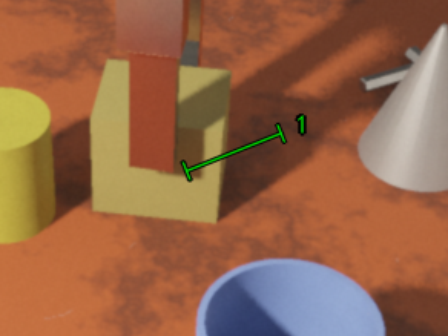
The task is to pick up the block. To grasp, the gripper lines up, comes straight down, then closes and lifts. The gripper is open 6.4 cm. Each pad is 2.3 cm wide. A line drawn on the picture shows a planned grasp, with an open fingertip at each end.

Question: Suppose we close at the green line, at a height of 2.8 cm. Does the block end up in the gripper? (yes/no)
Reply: no
